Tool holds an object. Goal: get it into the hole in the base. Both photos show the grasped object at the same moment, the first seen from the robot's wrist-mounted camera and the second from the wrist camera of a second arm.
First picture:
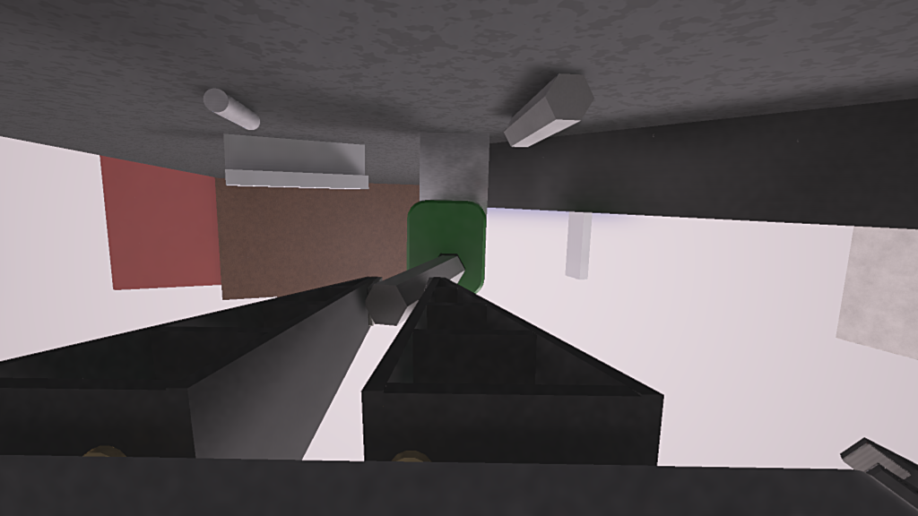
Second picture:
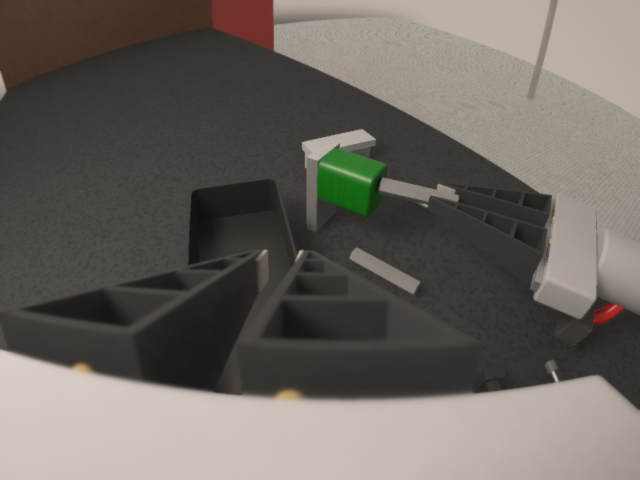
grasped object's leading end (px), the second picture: [380, 185]
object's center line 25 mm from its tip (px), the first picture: [432, 278]
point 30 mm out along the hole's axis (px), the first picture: [443, 280]
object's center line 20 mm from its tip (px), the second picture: [401, 190]
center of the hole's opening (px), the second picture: [378, 184]
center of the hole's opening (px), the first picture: [448, 268]
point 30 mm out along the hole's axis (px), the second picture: [408, 195]
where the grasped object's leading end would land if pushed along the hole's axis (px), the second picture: [378, 184]
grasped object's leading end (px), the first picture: [449, 269]

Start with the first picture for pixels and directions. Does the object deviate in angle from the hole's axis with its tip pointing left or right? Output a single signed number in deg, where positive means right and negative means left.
13
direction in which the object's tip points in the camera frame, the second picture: [-0.95, -0.23, 0.20]

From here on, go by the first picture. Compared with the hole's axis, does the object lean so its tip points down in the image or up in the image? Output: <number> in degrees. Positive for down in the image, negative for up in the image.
0

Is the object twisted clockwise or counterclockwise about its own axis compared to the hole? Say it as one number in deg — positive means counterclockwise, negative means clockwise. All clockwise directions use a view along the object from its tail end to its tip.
1
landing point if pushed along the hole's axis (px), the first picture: [450, 268]

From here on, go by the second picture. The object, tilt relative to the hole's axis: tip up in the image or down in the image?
down

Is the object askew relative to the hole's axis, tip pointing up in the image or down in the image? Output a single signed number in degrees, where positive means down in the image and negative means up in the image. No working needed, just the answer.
8
